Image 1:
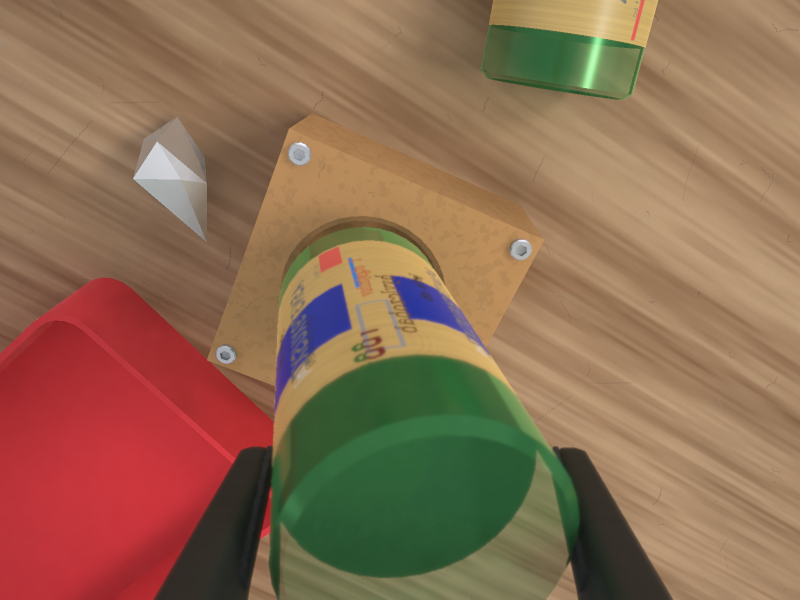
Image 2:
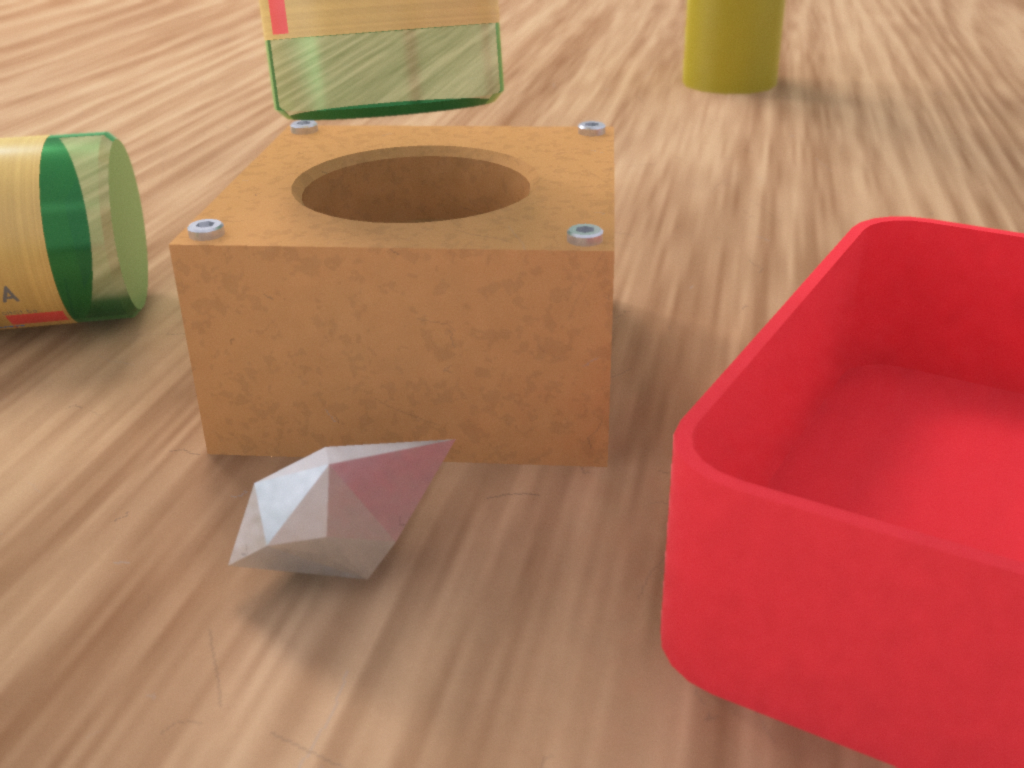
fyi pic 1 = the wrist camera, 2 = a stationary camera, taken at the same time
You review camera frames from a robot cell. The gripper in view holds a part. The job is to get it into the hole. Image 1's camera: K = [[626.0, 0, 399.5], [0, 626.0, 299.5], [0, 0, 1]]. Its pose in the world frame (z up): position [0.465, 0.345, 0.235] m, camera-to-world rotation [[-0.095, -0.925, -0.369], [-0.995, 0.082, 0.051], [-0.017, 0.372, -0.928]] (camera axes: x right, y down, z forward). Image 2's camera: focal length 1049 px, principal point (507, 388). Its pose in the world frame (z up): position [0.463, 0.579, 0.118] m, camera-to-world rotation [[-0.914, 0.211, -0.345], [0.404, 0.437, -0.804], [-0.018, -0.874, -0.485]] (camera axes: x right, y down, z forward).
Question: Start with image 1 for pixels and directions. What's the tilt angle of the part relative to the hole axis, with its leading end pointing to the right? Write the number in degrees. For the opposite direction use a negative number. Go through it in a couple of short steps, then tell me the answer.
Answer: Leading end at (360, 303)
50 mm back along its center line: (383, 386)
If it were straight, that would be at (343, 387)
The difference has a component of 39.2 px to the right
At about 4.45 px/mm, that's 39.2 / 4.45 = 8.8 mm
Its tail end leans asin(8.8 / 50) = 10° that way, so its leading end points to the left
So: -10

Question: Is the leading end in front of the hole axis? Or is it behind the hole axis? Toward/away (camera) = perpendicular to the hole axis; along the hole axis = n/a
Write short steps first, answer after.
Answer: Image 1: leading end at (360, 303), hole at (363, 296)
Image 2: leading end at (391, 108), hole at (416, 180)
Let g be the gap along the axis, d the offset away from image 1's camera, and s the offset to the right in image 1
s ≈ -0.4 mm
In image 1 it looks 2.0 mm out along the axis: 0.37 g + 0.93 d = 2.0
In image 2 it looks 15.0 mm out along the axis: 0.95 g + 0.01 d + 0.3 s = 15.0
Solving: g = 16.0 mm, d = -4.2 mm
So: in front

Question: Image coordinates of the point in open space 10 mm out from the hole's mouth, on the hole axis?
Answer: (360, 308)

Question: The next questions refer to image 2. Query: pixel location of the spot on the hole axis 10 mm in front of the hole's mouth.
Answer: (413, 134)

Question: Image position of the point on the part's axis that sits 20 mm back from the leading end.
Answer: (380, 7)

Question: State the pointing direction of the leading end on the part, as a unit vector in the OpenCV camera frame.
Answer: [0.07, 0.94, 0.33]

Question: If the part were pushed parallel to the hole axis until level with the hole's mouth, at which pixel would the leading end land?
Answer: (396, 182)

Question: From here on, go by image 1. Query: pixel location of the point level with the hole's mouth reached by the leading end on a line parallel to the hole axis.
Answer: (364, 284)

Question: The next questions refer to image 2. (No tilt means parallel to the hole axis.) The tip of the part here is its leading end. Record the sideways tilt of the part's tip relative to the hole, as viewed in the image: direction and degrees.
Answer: Right, 2°

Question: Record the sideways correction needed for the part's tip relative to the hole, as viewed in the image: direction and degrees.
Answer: Left, 2°
